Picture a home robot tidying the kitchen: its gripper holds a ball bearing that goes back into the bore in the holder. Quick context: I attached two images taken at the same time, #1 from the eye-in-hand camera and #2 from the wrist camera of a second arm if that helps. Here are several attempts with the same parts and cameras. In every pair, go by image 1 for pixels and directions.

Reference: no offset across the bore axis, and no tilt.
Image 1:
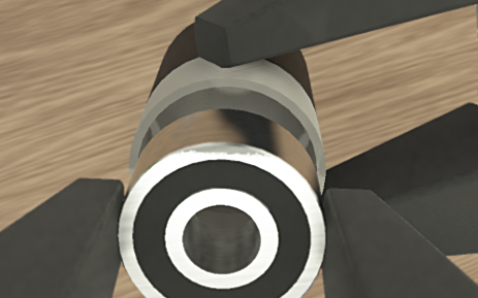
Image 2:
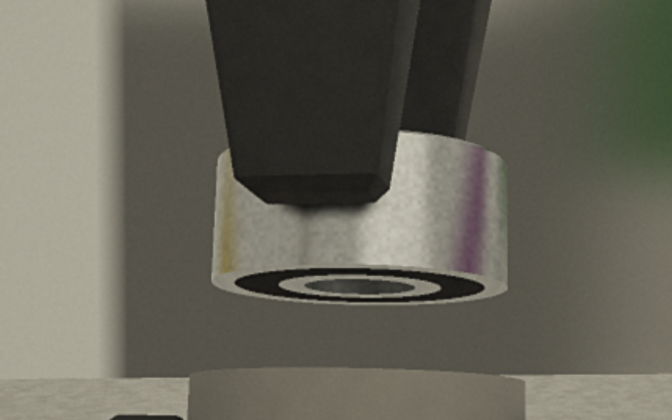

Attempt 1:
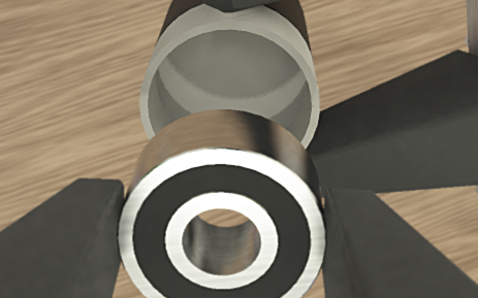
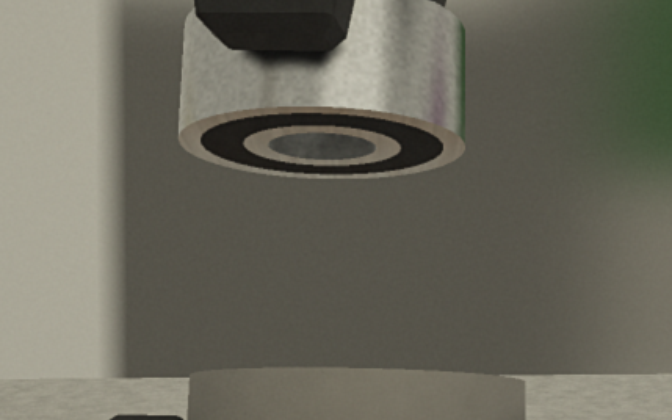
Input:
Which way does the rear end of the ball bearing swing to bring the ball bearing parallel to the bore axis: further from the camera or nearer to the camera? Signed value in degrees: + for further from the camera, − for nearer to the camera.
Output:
0
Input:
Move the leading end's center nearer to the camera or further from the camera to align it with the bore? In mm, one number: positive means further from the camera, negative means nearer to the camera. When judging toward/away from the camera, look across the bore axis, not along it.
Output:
-5
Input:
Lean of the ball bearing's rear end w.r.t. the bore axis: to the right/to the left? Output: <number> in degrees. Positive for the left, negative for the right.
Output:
0
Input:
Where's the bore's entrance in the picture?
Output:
(229, 107)
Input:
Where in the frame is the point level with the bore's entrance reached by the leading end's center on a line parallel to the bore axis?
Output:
(230, 128)
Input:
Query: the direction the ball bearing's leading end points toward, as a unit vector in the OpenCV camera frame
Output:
[0.02, -0.34, 0.94]

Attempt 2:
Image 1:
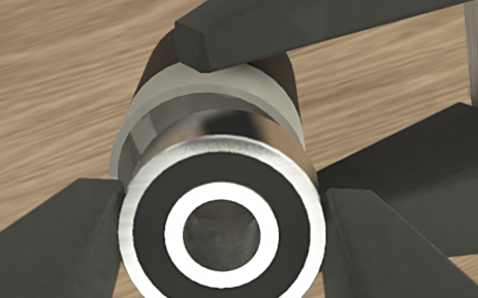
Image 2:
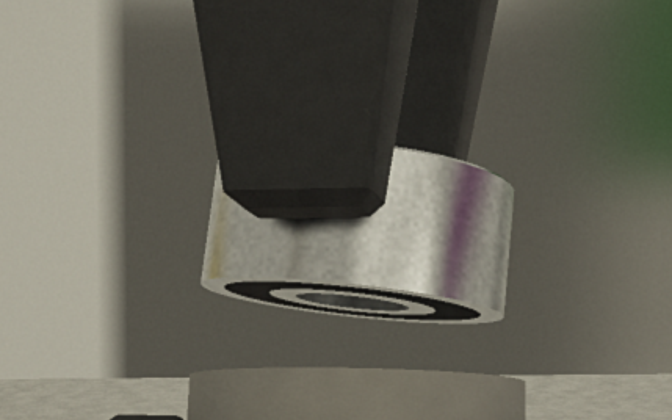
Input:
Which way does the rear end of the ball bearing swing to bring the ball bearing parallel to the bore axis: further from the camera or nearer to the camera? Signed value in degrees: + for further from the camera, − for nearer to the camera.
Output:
5
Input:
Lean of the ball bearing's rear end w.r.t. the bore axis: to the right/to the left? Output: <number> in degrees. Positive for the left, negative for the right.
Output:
1
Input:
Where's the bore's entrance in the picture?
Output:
(208, 177)
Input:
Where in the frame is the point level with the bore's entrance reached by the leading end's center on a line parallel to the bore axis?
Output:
(226, 178)
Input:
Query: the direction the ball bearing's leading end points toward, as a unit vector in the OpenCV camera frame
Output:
[0.02, -0.21, 0.98]

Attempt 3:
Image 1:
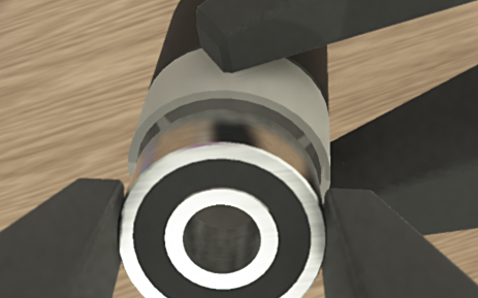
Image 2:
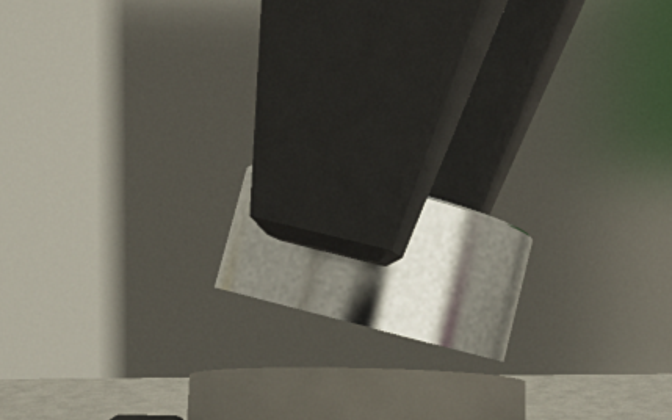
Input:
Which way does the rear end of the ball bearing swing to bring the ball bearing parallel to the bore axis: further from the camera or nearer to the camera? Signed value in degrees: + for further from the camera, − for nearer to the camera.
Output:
14
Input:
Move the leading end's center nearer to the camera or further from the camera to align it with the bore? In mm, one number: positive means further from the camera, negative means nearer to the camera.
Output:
0
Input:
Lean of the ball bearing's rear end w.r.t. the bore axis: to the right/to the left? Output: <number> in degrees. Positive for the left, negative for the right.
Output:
-2
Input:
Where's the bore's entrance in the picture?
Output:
(228, 174)
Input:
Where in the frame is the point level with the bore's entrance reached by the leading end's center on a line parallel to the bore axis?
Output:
(228, 174)
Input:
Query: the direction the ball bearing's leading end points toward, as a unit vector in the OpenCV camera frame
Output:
[0.02, -0.29, 0.96]

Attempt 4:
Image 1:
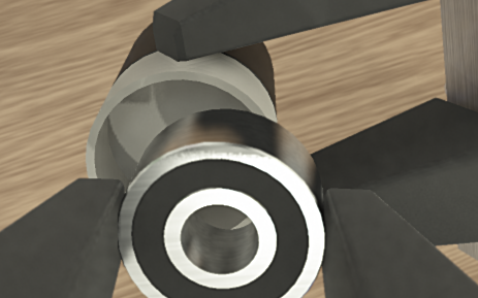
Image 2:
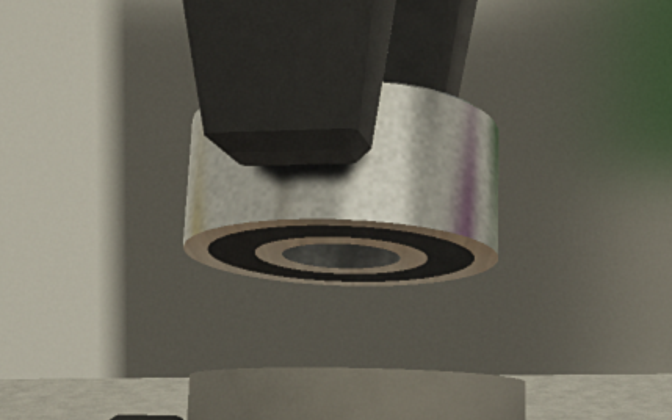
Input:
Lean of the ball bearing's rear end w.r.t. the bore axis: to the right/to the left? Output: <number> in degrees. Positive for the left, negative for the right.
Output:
3
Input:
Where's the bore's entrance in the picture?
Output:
(182, 162)
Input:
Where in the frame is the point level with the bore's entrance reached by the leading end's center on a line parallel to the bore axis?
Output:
(229, 166)
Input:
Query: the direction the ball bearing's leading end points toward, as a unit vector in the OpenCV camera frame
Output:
[0.07, -0.29, 0.95]
